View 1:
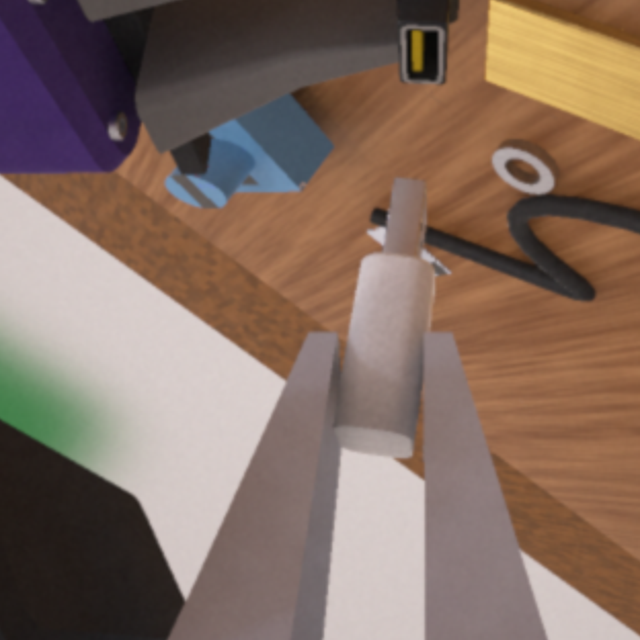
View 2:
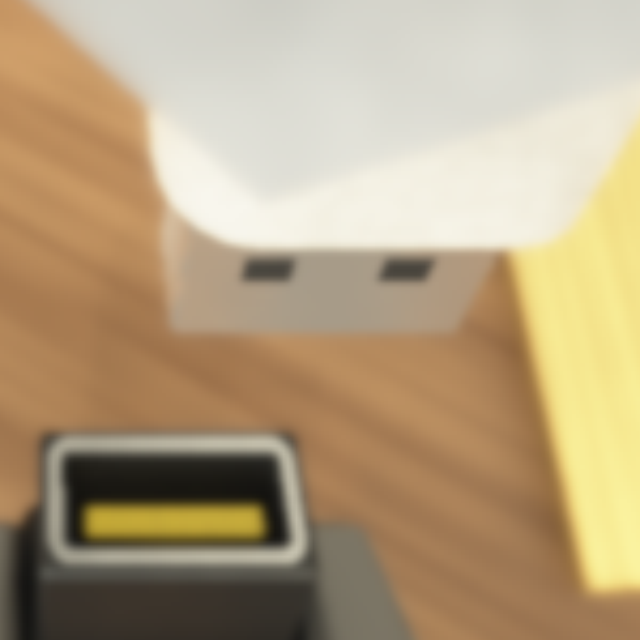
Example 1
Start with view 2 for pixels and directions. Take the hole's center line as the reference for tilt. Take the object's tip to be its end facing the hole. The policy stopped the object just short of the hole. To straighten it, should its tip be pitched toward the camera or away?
Its tip should be pitched toward the camera.
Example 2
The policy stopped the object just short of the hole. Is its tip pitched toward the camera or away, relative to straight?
Its tip is pitched away from the camera.
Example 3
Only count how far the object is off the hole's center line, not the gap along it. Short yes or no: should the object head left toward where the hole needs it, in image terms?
Yes
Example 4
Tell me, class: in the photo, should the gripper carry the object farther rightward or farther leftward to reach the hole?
It should carry it farther leftward.
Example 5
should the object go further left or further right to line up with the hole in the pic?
further left
